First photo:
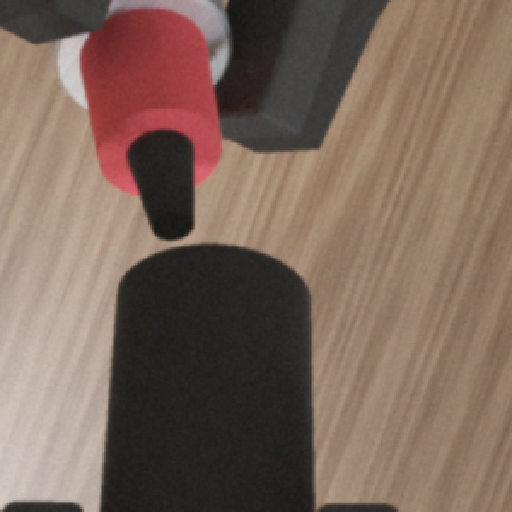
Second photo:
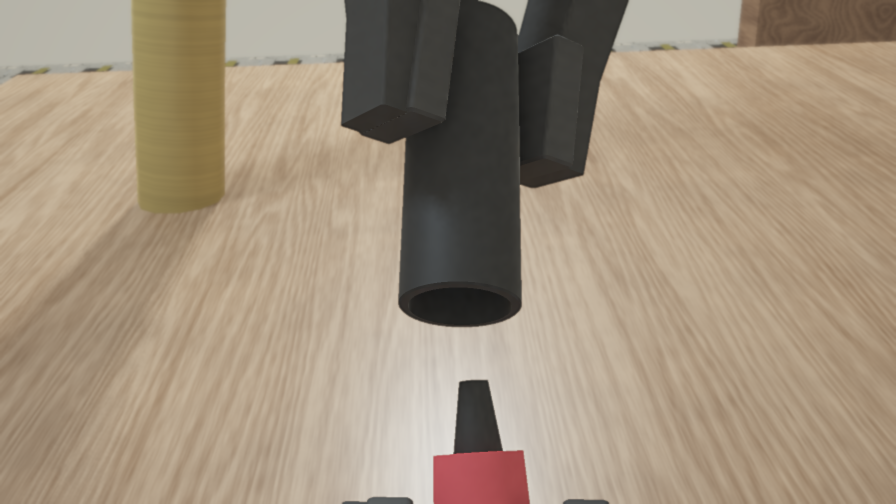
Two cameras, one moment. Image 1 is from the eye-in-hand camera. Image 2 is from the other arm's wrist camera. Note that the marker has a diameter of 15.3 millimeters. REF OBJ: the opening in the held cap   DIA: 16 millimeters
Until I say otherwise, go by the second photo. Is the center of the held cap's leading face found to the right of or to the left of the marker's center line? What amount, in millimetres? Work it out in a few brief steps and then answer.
Leading end at (459, 307), marker at (473, 380)
Gap along the axis ≈ 11.2 mm
Pushed straight on, it lands at (464, 379)
Its miss has a component of 8.9 px left
Scale that way ≈ 6.56 px/mm
Offset = 8.9 / 6.56 = 1.4 mm
So: Left, 1.4 mm
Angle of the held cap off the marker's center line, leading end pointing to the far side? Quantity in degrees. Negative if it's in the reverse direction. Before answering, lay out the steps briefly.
Leading end at (459, 307)
50 mm back along its center line: (463, 43)
If it were straight, that would be at (441, 12)
The difference has a component of 26.8 px to the far side
At about 2.77 px/mm, that's 26.8 / 2.77 = 9.7 mm
Its tail end leans asin(9.7 / 50) = 11° that way, so its leading end points to the near side
So: -11
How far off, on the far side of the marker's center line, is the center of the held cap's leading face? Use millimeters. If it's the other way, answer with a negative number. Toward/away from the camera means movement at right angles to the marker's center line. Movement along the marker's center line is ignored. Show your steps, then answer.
The second photo: leading end at (459, 307), marker at (473, 380)
The first photo: leading end at (213, 298), marker at (173, 226)
Let g be the gap along the axis, d the offset away from the second photo's camera, and s the offset to the right in the second photo
s ≈ -1.4 mm
In the second photo it looks 11.3 mm out along the axis: 1.0 g - 0.09 d = 11.3
In the first photo it looks 2.7 mm across the axis (right is positive): -0.67 d - 0.75 s = 2.7
Solving: g = 11.1 mm, d = -2.5 mm
So: -2.5
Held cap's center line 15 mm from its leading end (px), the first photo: (209, 435)
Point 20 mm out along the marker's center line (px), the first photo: (200, 380)
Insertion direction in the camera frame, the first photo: [-0.09, -0.66, 0.74]
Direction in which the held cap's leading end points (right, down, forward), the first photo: [0.07, -0.75, 0.66]
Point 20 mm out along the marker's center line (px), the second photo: (465, 254)
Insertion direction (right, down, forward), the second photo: [0.06, 0.97, -0.23]
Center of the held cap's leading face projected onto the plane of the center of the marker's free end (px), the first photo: (197, 215)
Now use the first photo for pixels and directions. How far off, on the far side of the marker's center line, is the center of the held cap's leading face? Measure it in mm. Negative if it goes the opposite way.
-0.9
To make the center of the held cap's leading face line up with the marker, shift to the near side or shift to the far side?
Far side
